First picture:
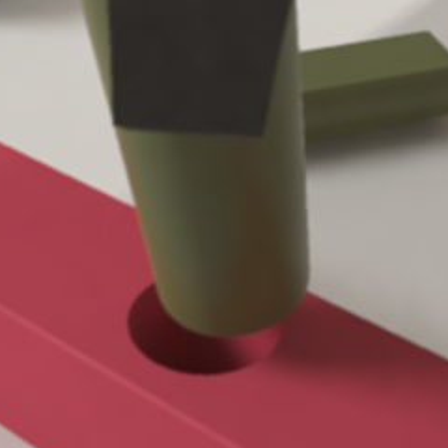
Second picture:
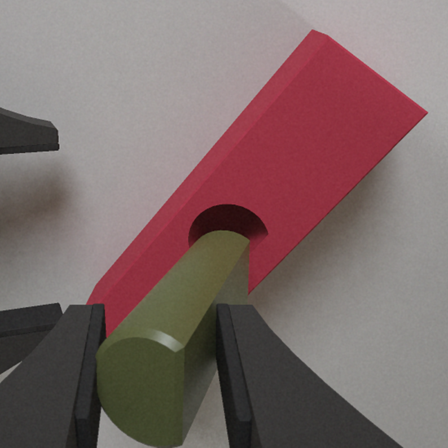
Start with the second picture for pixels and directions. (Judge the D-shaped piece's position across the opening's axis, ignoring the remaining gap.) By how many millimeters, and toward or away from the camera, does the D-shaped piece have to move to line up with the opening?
4 mm toward the camera.
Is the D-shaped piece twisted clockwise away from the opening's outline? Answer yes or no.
No
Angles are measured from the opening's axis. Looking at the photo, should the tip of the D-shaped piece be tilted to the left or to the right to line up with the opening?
To the left.
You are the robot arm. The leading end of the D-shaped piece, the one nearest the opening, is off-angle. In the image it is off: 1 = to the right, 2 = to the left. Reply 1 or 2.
1
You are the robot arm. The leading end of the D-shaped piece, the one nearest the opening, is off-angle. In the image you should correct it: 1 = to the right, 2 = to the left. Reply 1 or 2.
2
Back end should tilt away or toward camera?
away
